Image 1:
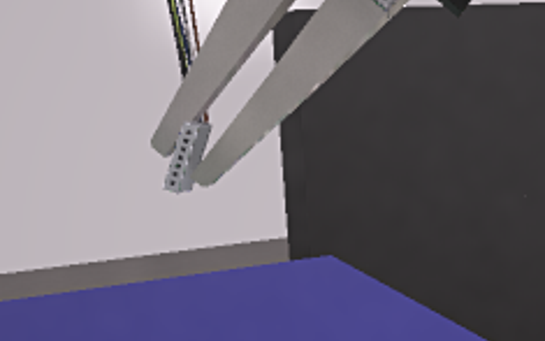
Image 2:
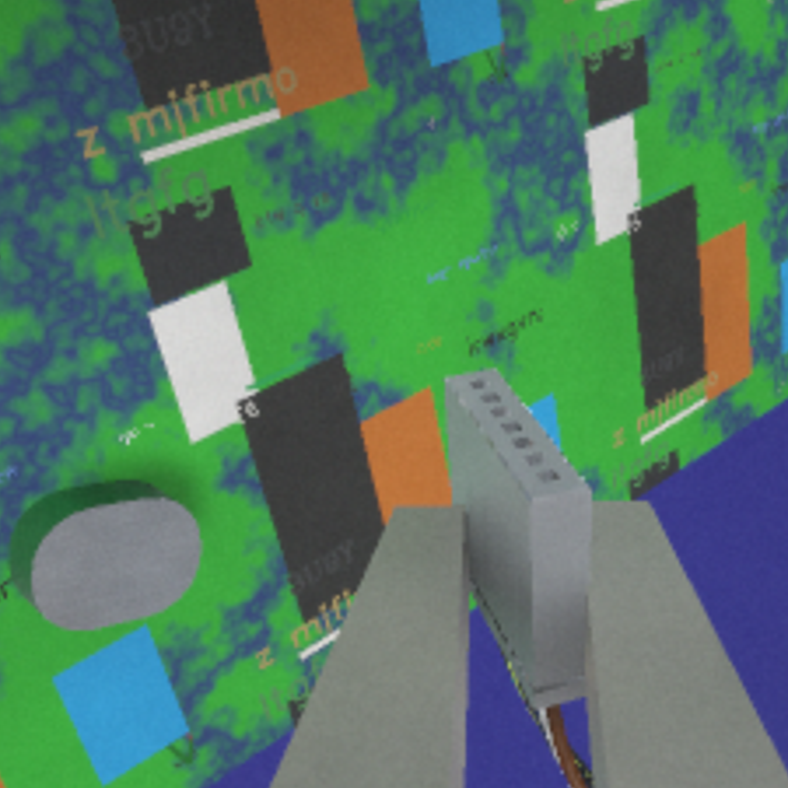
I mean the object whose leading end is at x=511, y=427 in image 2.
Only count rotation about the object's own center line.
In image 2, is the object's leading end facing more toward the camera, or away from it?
toward
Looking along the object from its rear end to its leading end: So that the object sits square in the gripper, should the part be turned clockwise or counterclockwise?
counterclockwise
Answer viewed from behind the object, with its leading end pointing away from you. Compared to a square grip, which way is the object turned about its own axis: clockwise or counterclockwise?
clockwise
